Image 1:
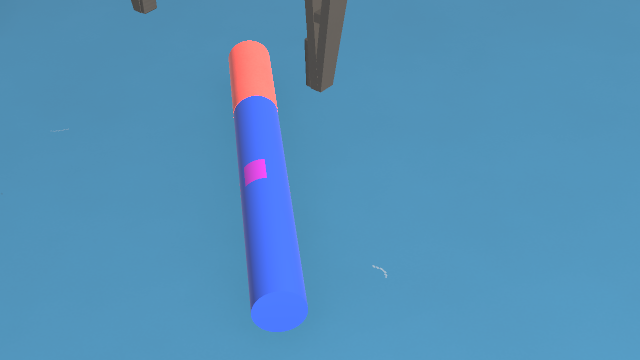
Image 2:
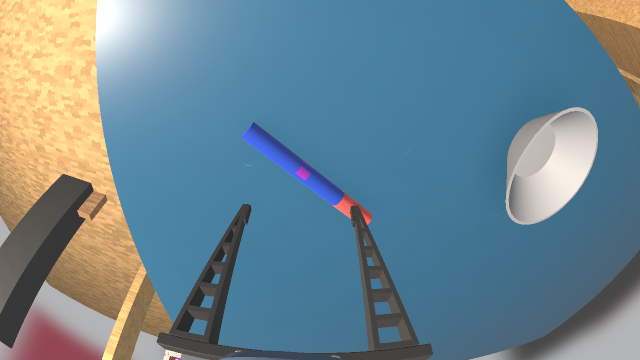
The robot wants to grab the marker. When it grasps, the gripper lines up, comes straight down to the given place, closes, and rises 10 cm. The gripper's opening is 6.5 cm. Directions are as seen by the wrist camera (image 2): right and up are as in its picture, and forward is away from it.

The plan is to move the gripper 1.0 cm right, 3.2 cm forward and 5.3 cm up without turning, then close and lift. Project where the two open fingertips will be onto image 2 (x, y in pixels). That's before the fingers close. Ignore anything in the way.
[275, 134] and [358, 135]

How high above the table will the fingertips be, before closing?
0.7 cm

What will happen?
A finger hits the marker on the way in.

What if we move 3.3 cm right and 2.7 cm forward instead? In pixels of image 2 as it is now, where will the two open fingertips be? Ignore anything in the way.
[302, 203] and [387, 204]

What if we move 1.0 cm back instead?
[246, 208] and [351, 210]

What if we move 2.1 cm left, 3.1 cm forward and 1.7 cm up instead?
[235, 180] and [318, 181]

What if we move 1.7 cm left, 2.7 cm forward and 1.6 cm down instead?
[239, 222] and [323, 225]
